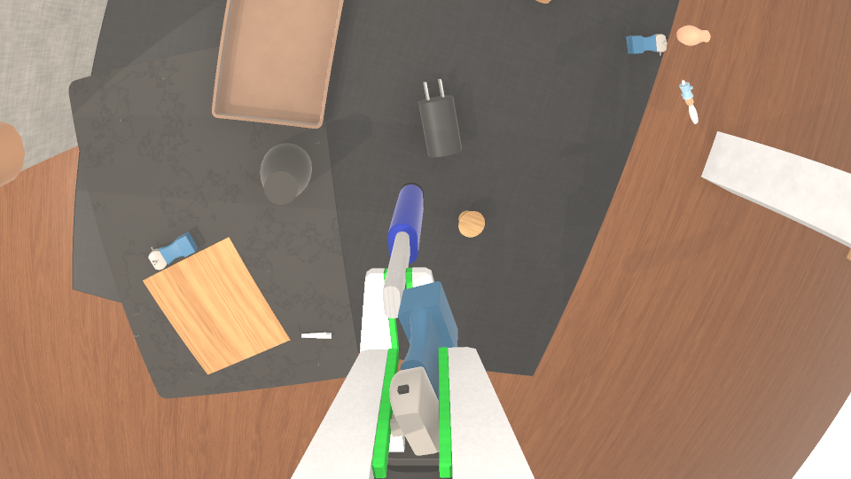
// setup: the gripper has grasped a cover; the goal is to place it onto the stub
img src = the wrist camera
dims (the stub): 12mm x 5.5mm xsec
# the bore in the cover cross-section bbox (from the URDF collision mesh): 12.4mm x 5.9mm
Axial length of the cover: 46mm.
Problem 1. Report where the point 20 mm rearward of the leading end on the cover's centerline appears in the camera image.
[425, 355]
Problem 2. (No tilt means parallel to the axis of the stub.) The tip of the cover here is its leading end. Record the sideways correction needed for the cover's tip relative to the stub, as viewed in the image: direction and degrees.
Left, 2°
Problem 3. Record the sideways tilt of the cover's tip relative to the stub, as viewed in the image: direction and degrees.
Right, 2°
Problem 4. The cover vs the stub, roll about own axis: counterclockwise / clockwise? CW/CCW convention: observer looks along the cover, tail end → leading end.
counterclockwise
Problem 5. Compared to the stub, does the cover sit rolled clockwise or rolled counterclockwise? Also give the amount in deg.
16° counterclockwise
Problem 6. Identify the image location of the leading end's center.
[430, 310]
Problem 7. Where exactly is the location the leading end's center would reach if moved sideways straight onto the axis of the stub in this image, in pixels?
[386, 331]
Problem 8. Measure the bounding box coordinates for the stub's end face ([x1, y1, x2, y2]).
[382, 286, 401, 318]
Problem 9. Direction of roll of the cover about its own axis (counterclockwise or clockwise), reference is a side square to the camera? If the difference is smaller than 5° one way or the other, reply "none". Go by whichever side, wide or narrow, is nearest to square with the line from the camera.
counterclockwise
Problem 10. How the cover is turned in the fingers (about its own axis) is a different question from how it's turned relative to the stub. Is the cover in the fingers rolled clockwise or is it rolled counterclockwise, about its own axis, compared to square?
counterclockwise
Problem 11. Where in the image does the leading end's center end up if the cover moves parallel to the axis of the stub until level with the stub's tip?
[432, 282]
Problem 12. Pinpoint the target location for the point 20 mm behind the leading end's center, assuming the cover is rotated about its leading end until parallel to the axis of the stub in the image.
[428, 353]
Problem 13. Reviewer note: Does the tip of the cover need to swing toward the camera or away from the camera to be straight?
The tip needs to swing 3° away from the camera.
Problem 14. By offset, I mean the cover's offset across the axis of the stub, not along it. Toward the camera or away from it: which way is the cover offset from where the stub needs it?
Toward
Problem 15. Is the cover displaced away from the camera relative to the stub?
No
